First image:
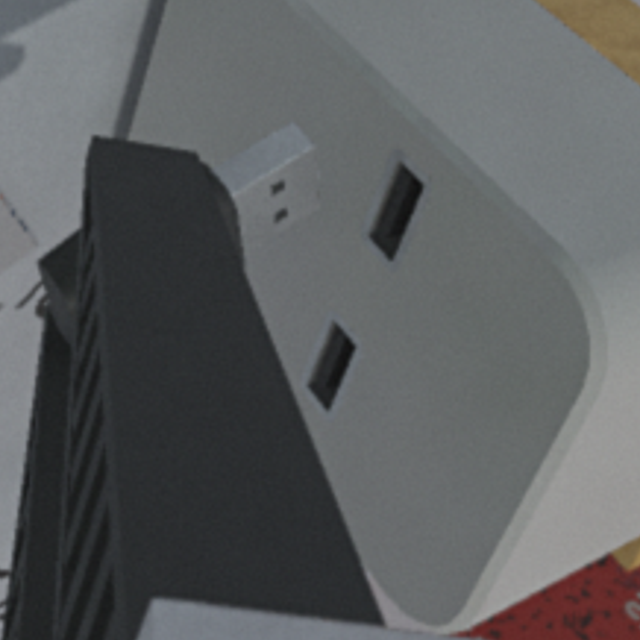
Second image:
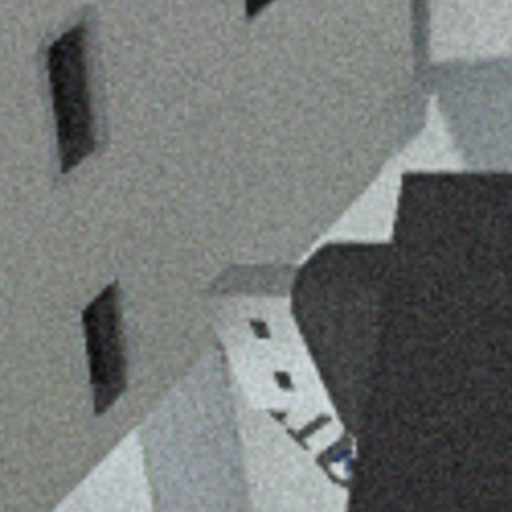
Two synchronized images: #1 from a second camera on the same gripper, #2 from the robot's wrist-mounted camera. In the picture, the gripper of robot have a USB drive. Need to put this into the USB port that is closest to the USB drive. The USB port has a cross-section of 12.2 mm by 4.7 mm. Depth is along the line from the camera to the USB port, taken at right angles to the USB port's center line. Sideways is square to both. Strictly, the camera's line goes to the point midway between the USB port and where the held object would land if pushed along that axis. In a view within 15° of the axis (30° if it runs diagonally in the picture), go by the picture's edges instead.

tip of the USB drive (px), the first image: (307, 164)
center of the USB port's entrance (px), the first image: (395, 211)
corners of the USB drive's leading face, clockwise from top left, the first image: (293, 119), (317, 144), (321, 207), (299, 182)
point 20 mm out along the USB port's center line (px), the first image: (261, 252)
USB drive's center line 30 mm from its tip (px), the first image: (87, 297)
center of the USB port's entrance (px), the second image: (106, 347)
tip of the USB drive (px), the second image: (239, 336)
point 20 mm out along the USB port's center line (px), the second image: (301, 439)
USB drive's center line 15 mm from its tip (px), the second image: (370, 342)
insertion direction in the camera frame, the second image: [-0.86, -0.25, 0.44]
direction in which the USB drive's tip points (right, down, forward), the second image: [-0.79, 0.11, 0.61]
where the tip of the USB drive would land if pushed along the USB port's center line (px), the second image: (171, 305)
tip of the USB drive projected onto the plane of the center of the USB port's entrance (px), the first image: (355, 151)
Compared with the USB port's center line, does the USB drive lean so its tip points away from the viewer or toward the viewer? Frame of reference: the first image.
toward
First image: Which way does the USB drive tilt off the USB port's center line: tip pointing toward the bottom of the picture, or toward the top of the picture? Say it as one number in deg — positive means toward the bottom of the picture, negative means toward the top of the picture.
-14.4
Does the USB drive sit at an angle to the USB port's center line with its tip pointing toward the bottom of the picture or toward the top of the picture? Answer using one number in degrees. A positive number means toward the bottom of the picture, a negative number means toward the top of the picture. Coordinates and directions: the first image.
-14.4
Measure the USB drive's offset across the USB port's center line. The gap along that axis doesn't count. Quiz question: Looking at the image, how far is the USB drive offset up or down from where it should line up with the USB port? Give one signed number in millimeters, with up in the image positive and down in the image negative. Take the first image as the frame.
+7.8 mm
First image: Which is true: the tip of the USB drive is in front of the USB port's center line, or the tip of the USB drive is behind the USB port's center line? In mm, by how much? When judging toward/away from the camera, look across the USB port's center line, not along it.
behind, 3.7 mm
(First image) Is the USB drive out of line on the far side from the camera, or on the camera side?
On the far side from the camera, 3.7 mm.
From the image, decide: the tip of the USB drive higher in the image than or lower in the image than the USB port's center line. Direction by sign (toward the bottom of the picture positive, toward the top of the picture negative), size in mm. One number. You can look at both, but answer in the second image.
-5.4
